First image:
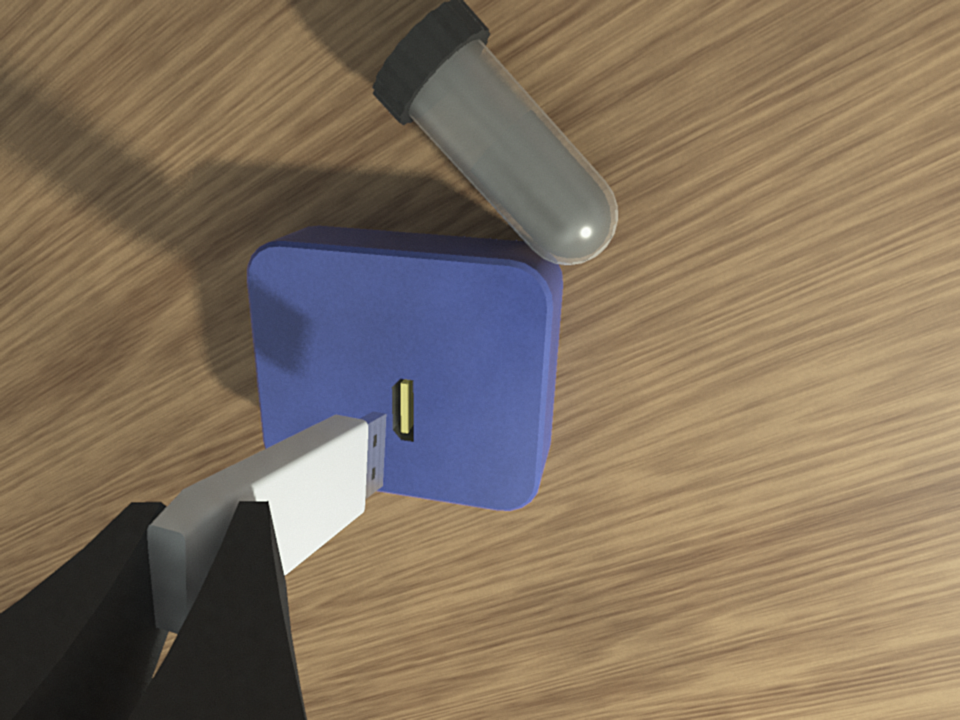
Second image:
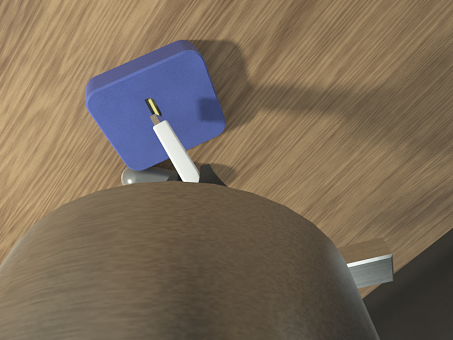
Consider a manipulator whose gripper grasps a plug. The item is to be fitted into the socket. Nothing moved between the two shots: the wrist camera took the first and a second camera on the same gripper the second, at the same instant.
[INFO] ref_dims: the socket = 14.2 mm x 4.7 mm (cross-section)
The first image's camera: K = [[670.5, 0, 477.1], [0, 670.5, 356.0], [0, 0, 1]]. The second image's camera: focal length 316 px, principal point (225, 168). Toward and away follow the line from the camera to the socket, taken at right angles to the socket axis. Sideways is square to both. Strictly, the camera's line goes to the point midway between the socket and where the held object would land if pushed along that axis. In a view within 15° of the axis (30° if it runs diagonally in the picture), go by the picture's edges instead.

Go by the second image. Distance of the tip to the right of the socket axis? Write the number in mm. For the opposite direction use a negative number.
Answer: 0
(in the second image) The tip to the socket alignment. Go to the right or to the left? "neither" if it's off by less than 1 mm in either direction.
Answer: neither
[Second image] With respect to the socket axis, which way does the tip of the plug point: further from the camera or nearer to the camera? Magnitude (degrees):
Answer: 8.7° nearer
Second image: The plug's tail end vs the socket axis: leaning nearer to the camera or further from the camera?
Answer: Further
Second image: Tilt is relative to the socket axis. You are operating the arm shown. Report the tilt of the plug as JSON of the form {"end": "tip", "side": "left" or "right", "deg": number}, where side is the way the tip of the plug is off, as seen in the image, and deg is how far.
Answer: {"end": "tip", "side": "left", "deg": 7.9}
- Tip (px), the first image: (374, 447)
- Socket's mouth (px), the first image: (402, 410)
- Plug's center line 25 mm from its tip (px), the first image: (295, 498)
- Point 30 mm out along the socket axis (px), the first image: (343, 487)
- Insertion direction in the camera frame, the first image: [0.23, -0.35, 0.91]
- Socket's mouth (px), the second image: (154, 109)
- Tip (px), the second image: (159, 124)
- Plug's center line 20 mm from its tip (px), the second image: (174, 149)
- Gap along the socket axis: 16 mm
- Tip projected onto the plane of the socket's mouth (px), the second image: (154, 109)
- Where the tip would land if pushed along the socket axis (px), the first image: (402, 410)
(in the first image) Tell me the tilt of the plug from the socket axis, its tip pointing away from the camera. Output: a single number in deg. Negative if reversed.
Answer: 4.5
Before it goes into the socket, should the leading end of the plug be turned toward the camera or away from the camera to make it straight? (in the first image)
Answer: toward
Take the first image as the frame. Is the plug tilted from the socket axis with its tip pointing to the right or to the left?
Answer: Right
